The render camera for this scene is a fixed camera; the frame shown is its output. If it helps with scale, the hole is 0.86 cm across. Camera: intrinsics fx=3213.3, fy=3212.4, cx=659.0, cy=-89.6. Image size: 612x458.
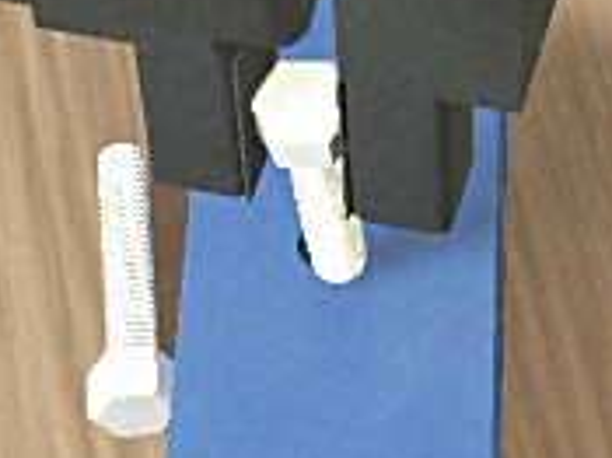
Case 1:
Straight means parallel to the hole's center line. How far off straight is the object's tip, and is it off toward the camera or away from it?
10°, away from the camera
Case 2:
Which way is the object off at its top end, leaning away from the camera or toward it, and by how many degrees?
Toward the camera, 10°
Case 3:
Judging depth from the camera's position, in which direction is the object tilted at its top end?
Toward the camera's position
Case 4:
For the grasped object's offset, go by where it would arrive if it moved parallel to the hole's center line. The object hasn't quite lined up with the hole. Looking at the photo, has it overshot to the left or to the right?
It has overshot to the right.
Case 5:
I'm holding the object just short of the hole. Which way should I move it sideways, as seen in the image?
Left.
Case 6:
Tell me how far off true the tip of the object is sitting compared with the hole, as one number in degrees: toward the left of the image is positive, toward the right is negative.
-3°
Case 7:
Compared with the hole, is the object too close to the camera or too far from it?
Too close
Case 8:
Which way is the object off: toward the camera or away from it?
Toward the camera, 4.4 mm.
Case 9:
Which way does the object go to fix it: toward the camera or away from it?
Away from the camera, 4.4 mm.
